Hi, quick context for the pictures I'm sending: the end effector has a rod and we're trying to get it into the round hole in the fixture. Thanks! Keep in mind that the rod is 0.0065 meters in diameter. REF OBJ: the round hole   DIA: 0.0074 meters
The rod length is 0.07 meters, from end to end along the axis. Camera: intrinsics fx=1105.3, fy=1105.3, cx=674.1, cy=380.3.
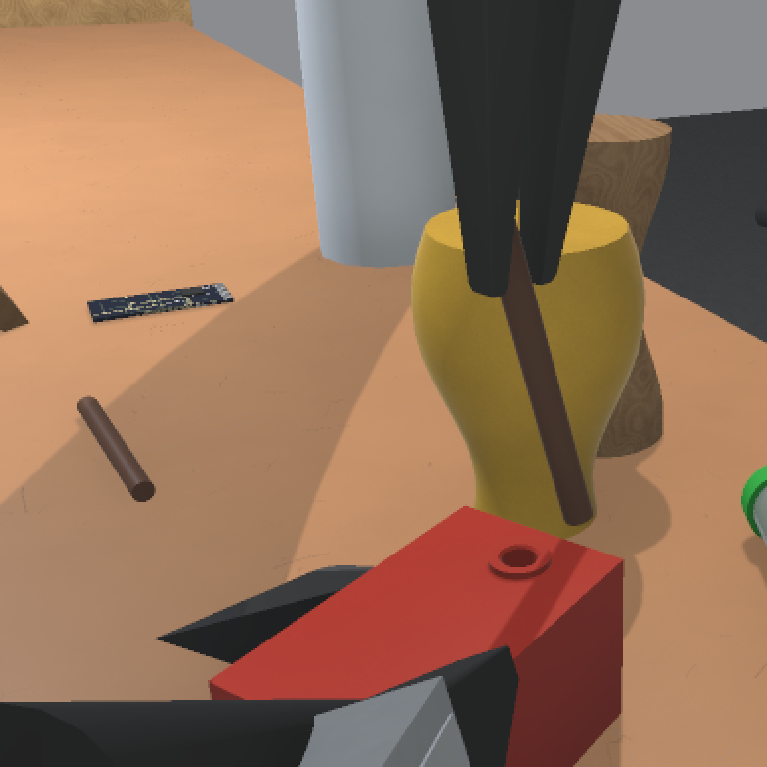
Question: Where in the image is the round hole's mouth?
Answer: (519, 555)

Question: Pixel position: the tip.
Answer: (578, 515)

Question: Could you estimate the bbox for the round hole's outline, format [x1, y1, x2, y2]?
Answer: [501, 546, 537, 565]

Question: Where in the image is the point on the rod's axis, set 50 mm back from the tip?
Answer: (522, 312)

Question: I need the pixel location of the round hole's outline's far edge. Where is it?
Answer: (519, 546)

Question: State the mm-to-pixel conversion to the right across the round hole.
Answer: 4.9

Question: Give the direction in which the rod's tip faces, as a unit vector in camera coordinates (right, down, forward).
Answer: [0.17, 0.84, 0.51]

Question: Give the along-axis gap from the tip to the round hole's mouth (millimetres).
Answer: 2.4 mm

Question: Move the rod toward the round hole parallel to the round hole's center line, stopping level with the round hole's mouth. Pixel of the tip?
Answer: (578, 525)

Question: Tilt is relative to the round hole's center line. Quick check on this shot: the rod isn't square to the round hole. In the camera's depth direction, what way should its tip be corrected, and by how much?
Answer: Toward the camera, 5.6°

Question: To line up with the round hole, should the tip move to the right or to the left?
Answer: left

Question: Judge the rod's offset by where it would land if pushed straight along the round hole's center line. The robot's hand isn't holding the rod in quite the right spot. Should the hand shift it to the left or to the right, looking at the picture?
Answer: It should shift it to the left.

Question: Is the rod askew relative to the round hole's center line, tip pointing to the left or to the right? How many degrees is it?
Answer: right, 12.2 degrees

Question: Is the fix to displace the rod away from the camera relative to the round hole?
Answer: No
